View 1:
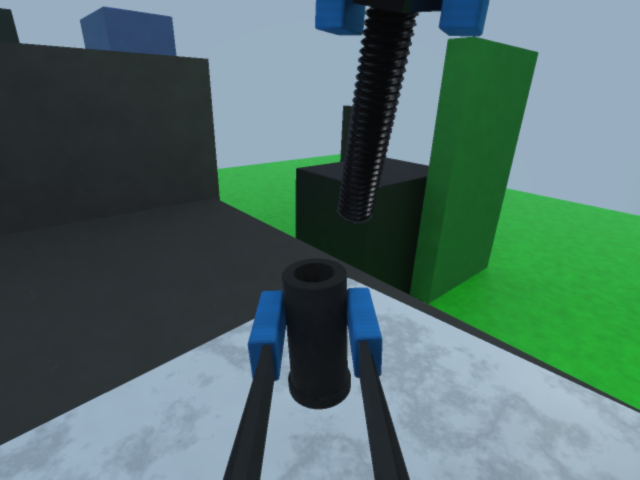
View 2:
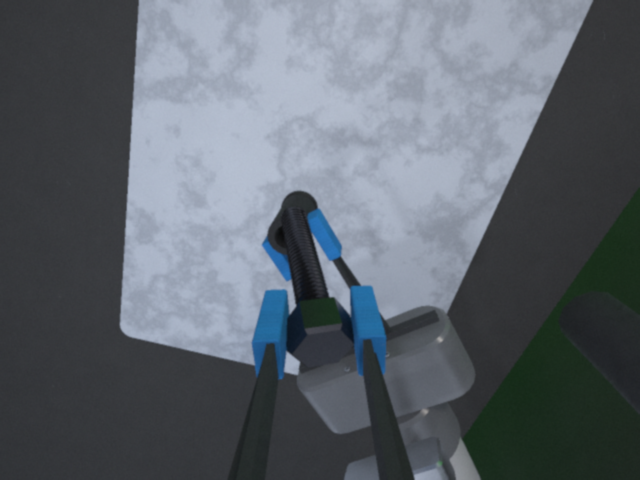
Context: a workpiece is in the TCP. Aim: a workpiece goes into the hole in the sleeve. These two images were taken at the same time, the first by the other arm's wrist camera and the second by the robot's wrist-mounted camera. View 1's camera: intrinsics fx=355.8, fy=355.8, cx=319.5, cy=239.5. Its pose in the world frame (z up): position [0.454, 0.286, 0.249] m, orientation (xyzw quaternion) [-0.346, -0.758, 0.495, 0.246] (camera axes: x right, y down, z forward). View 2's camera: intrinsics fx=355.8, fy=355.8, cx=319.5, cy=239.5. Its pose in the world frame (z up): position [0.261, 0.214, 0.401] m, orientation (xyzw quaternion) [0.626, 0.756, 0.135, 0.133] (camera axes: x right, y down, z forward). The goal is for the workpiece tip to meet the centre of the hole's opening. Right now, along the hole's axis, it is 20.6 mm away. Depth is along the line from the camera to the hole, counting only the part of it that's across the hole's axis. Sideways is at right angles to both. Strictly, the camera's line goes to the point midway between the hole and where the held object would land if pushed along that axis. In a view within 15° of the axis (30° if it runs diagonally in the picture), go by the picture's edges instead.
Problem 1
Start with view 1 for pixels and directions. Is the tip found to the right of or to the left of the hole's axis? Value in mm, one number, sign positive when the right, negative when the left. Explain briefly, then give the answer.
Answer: Tip at (354, 212), hole at (314, 272)
Gap along the axis ≈ 20.6 mm
Pushed straight in, it lands at (354, 255)
Its miss has a component of 41.0 px to the right
Scale that way ≈ 2.27 px/mm
Offset = 41.0 / 2.27 = 18.1 mm
So: 18.1
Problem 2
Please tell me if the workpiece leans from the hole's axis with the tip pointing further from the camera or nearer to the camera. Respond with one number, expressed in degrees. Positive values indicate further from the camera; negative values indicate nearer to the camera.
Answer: 20
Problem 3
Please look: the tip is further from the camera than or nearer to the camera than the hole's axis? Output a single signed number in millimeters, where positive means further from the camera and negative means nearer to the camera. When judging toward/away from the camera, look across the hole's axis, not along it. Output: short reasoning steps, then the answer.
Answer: View 1: tip at (354, 212), hole at (314, 272)
View 2: tip at (293, 216), hole at (286, 237)
Let g be the gap along the axis, d the offset away from view 1's camera, and s the offset to the right in view 1
s ≈ 18.1 mm
In view 1 it looks 25.0 mm out along the axis: 0.88 g + 0.47 d - 0.03 s = 25.0
In view 2 it looks -1.4 mm across the axis (right is positive): -0.79 d + 0.62 s = -1.4
Solving: g = 20.5 mm, d = 16.0 mm
So: 16.0
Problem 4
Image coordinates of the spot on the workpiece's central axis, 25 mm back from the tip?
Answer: (364, 162)
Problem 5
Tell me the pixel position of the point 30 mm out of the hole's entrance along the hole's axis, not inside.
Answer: (310, 203)
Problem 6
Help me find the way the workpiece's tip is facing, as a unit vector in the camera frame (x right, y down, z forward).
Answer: [-0.08, 0.72, 0.69]
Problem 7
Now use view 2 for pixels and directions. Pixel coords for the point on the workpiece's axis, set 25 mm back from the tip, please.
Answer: (299, 242)
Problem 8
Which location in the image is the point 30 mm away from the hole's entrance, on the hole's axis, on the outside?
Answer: (278, 256)
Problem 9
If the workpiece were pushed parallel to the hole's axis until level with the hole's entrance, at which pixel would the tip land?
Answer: (298, 205)
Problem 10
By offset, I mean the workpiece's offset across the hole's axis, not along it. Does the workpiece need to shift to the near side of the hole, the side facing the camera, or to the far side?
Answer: far
